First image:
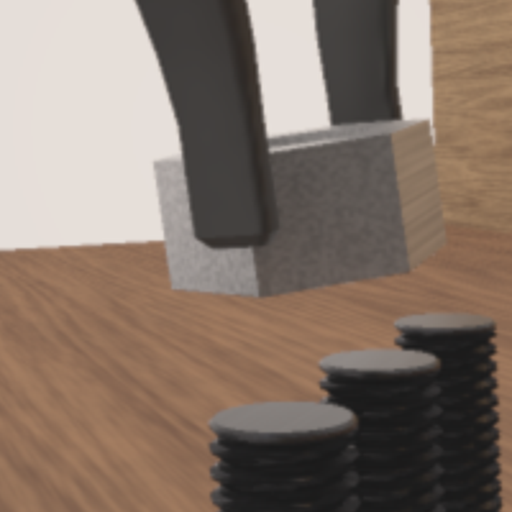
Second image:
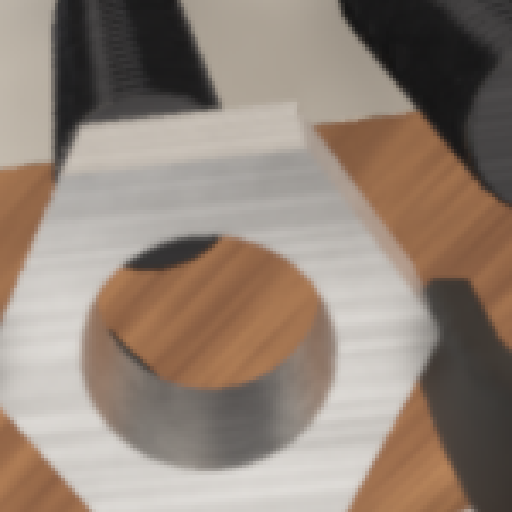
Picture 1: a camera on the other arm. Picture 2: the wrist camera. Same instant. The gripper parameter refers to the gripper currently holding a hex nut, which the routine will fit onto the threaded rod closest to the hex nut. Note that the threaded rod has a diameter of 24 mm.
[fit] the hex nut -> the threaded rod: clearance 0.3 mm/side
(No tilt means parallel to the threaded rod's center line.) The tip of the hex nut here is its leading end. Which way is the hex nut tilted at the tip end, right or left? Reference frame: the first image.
Right
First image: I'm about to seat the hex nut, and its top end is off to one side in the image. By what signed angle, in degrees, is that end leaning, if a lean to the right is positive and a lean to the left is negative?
-6°
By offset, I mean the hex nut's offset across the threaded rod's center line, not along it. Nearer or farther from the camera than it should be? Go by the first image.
farther
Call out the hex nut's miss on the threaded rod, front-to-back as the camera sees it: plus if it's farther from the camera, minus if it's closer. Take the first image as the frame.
+3 mm
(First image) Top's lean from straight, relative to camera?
3° toward the camera.
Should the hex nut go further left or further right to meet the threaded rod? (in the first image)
left
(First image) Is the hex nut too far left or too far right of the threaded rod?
right
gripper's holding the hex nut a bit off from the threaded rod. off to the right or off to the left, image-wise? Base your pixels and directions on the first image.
to the right
